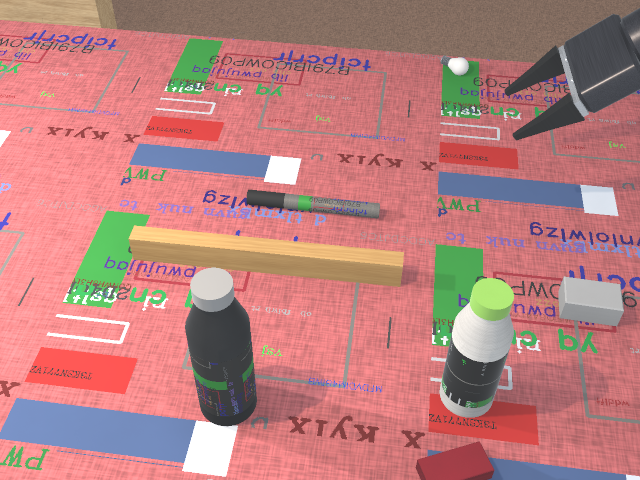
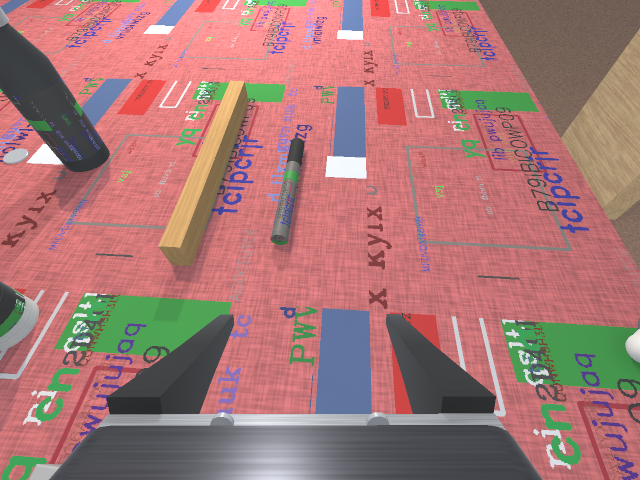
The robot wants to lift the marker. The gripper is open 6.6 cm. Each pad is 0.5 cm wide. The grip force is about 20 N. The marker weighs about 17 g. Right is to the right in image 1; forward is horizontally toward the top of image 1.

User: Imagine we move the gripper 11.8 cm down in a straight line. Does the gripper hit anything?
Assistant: Yes.
